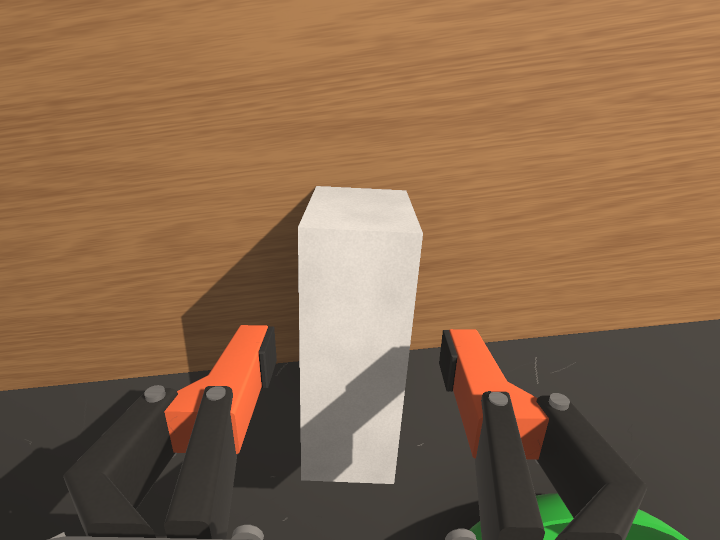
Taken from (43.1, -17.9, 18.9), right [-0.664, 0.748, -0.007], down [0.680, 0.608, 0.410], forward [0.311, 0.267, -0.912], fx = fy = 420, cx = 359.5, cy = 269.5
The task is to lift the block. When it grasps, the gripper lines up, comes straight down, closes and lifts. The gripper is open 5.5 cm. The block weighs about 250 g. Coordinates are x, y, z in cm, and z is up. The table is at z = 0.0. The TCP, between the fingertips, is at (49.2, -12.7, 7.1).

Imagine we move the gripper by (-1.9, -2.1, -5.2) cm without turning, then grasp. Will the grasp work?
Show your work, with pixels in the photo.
Open fingertips: (286, 214) and (417, 217)
Their height above the table: 1.9 cm
Way in: clear.
The fingers overlap it by 4.0 cm from their tips.
Width at the pads: 4.0 cm
Once gripped, the pads press on it head-on.
Weight: about 250 g
Center of mass: (354, 332), 5.1 cm horizontally from the middle of where it's gripped
The pads can hold that.
Answer: Yes.

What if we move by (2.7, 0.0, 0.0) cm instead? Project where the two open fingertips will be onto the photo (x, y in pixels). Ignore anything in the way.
(229, 391) and (384, 394)

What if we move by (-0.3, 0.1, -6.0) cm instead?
(305, 266) and (424, 268)
